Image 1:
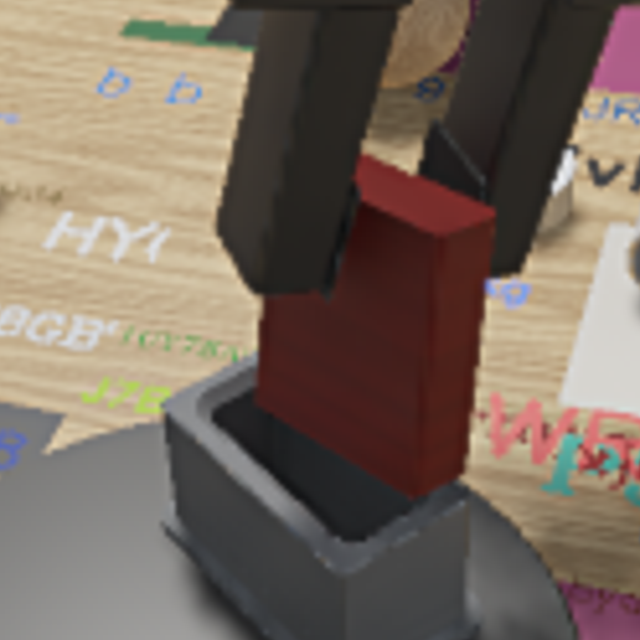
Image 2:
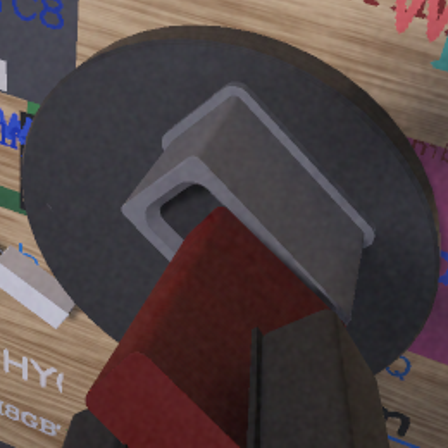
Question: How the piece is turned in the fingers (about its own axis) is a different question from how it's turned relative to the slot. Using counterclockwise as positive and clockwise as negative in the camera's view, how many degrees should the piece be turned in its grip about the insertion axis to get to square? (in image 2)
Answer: -19°
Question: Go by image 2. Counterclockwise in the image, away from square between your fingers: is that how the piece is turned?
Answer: Yes
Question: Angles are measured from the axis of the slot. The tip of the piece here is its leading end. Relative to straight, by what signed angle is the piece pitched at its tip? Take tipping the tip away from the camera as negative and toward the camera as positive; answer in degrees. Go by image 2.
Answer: -14°
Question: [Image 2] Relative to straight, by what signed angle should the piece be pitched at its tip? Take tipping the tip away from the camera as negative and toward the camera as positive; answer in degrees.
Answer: +14°
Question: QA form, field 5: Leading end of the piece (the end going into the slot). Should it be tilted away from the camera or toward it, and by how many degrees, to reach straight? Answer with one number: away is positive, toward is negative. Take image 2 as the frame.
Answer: -14°
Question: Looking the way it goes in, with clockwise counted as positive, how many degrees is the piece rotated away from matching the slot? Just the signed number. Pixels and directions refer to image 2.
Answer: -6
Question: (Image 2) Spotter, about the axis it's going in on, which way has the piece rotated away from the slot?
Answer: Counterclockwise
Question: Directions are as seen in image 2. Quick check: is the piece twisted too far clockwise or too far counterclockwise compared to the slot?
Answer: counterclockwise
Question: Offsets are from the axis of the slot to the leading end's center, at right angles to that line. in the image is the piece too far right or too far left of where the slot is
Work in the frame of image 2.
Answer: too far right
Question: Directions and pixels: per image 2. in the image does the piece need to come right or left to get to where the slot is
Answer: left
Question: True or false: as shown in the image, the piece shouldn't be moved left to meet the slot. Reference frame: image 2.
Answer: False
